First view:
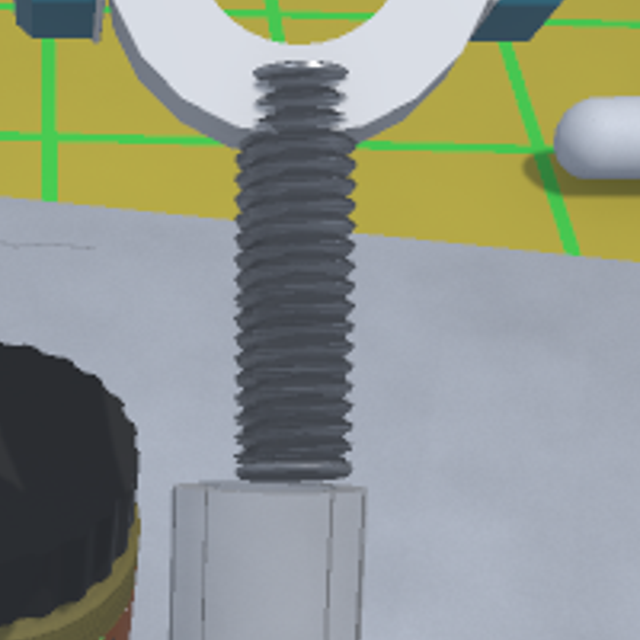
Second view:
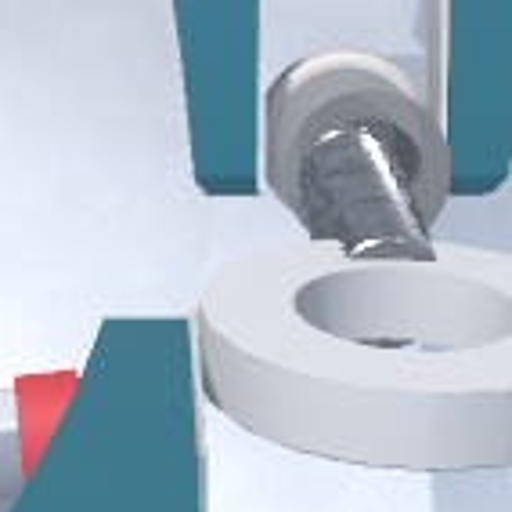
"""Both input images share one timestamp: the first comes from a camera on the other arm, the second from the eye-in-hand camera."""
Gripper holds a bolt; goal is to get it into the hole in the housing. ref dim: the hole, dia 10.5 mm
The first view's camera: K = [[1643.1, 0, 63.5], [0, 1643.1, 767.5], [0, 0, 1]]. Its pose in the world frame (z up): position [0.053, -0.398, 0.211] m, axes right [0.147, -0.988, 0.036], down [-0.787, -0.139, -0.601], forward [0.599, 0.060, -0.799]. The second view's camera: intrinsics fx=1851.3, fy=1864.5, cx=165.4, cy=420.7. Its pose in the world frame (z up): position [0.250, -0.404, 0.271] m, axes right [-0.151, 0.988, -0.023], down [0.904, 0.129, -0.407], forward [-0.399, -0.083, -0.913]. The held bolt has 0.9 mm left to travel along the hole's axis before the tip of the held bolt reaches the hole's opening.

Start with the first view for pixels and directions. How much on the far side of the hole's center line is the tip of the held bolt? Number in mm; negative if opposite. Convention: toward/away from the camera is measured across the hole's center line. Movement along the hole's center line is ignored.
+0.4
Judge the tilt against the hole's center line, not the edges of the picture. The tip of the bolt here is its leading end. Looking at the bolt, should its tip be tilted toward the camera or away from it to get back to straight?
away
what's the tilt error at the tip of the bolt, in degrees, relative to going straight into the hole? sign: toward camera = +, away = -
+9°
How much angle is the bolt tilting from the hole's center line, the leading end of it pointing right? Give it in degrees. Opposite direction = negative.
+2
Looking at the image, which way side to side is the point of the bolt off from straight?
Right
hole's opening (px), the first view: (269, 487)
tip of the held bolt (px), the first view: (293, 476)
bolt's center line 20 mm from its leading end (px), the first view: (295, 228)
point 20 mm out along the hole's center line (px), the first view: (278, 232)
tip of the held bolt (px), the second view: (349, 176)
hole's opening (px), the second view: (368, 173)
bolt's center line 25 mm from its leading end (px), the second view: (378, 266)
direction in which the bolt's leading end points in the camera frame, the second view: [-0.01, -0.42, 0.91]
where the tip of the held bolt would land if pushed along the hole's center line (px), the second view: (348, 174)
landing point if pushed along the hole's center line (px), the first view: (292, 487)
